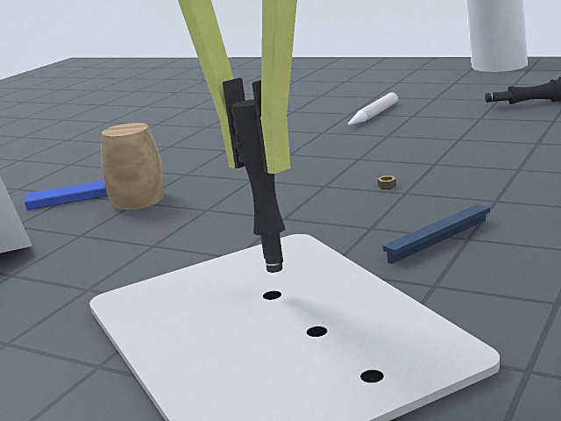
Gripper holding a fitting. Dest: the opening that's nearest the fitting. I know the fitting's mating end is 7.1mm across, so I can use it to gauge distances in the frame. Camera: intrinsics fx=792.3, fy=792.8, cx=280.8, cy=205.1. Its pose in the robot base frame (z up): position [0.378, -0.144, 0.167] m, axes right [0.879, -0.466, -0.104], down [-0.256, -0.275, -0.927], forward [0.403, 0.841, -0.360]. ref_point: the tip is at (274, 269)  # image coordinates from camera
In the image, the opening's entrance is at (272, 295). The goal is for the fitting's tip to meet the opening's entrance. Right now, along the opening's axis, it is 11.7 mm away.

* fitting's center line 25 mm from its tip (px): (267, 215)
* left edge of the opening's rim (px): (263, 296)
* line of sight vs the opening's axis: 63°
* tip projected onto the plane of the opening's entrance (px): (277, 293)
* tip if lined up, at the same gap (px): (269, 271)

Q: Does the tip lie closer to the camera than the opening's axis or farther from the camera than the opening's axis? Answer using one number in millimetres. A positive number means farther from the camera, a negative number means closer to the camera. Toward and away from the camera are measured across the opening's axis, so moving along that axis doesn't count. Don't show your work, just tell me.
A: 0.9

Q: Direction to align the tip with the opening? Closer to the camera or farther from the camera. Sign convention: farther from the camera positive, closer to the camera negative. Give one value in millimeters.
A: -0.9

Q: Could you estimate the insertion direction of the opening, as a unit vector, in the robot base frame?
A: [0.00, 0.00, -1.00]

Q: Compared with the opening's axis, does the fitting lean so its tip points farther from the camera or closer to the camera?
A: closer

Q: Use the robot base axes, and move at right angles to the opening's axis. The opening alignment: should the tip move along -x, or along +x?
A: -x

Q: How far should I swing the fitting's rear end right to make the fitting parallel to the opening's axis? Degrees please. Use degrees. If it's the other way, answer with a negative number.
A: 1
